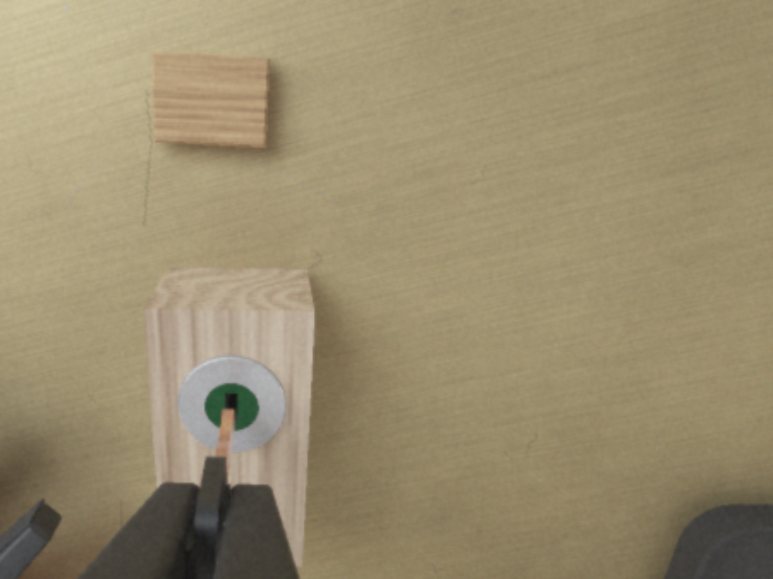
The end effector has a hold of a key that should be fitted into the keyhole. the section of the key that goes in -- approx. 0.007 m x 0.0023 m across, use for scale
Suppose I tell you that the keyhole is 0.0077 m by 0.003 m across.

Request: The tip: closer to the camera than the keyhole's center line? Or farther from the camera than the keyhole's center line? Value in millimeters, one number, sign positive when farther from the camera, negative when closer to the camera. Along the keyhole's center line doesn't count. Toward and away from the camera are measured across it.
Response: -3
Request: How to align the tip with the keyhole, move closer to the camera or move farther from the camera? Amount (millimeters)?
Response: 3 mm farther
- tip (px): (229, 414)
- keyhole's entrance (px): (231, 407)
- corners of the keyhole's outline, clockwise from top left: (225, 392), (237, 393), (238, 421), (225, 421)
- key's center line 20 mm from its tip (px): (221, 465)
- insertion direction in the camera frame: [0.03, -0.41, 0.91]
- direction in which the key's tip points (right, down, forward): [0.03, -0.41, 0.91]
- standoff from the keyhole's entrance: 8 mm
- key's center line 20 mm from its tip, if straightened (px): (221, 465)
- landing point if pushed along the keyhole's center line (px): (231, 397)
